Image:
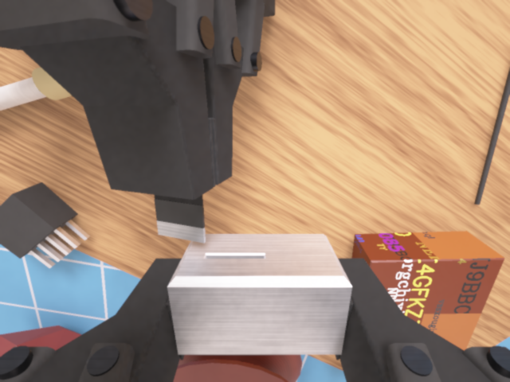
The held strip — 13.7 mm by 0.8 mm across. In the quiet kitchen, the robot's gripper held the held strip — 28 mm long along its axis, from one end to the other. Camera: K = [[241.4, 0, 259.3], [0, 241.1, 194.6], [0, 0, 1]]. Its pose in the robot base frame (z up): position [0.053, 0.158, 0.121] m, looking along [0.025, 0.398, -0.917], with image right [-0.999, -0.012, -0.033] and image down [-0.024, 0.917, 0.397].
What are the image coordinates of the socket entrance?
[234, 255]
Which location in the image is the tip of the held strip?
[181, 238]
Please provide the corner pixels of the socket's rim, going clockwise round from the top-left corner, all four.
[206, 253], [264, 253], [264, 257], [204, 257]
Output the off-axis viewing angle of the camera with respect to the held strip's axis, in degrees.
63
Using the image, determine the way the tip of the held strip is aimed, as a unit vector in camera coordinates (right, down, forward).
[-0.02, 0.95, 0.31]
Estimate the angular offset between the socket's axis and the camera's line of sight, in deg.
56
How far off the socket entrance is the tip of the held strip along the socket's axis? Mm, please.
3 mm
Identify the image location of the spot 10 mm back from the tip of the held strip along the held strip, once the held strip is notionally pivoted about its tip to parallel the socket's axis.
[176, 202]
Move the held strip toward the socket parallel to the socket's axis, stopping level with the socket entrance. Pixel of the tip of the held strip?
[182, 247]
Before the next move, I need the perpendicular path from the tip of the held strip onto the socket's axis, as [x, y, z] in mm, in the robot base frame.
[-14.3, -0.4, 3.3]
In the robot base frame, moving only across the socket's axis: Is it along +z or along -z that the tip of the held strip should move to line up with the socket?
+z
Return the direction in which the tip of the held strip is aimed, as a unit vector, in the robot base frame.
[0.01, 1.00, 0.10]
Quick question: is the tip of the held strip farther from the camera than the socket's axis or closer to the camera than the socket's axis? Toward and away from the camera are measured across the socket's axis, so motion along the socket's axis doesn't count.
Farther
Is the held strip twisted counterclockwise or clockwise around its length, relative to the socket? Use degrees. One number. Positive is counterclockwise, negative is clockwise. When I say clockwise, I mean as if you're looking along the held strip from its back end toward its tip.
-18
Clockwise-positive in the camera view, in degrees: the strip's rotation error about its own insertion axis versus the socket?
18°
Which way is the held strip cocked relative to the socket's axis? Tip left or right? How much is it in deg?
2 degrees left
